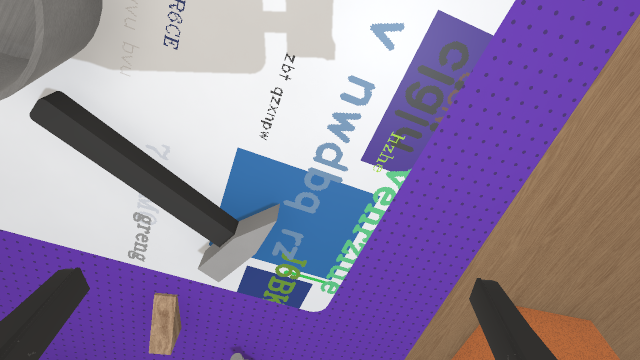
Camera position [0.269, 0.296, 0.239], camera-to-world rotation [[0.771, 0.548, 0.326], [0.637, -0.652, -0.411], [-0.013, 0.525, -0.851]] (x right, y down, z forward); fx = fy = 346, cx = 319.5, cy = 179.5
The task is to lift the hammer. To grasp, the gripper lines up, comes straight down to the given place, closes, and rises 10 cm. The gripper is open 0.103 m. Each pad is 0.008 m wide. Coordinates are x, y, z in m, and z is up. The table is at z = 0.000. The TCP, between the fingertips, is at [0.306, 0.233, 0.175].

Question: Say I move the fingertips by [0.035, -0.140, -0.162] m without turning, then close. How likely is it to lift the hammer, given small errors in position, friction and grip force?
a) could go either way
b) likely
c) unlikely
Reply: a

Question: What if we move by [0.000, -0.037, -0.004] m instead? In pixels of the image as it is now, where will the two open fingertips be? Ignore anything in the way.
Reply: [51, 330] and [373, 339]
